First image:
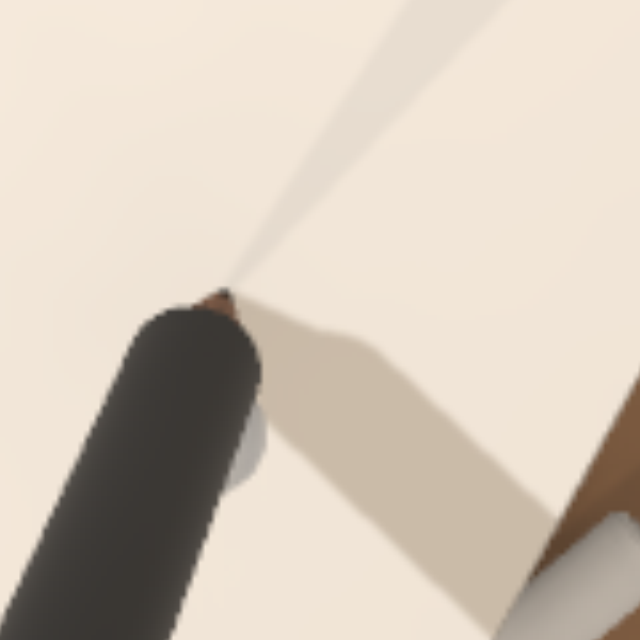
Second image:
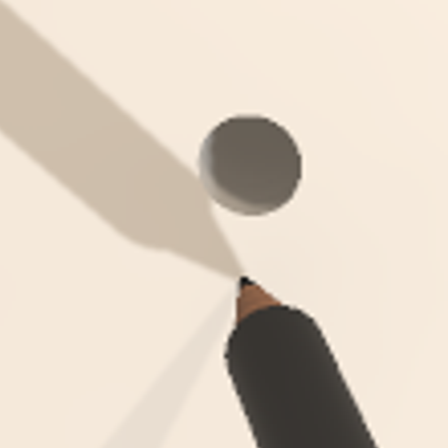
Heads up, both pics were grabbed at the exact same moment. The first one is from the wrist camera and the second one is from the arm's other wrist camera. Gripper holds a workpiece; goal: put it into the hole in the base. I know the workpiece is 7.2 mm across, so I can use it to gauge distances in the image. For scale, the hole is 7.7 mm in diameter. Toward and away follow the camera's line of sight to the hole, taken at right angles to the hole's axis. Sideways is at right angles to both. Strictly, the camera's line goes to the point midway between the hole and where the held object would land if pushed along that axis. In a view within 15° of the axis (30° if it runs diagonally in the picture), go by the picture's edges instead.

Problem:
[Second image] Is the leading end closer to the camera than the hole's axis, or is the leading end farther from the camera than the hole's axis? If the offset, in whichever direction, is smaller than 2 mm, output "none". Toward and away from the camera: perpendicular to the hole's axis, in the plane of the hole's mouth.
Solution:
farther

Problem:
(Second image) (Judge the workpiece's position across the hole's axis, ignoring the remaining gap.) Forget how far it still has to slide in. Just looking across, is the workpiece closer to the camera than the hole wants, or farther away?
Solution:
farther away

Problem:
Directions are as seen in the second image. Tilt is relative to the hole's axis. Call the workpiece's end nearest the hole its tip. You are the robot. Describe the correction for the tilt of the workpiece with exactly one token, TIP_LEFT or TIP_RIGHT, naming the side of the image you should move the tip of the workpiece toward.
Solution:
TIP_RIGHT

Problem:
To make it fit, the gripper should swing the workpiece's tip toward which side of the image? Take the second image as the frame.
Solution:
Right
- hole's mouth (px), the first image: (200, 437)
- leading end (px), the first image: (224, 295)
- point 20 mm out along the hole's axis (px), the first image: (256, 577)
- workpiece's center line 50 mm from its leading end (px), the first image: (97, 602)
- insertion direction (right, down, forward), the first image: [0.04, -0.36, 0.93]
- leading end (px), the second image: (244, 280)
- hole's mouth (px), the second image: (250, 165)
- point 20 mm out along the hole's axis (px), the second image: (216, 248)
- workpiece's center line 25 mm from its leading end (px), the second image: (301, 411)
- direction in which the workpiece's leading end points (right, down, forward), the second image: [-0.23, -0.39, 0.89]
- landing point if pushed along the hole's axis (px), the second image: (244, 279)
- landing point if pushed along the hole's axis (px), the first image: (223, 293)
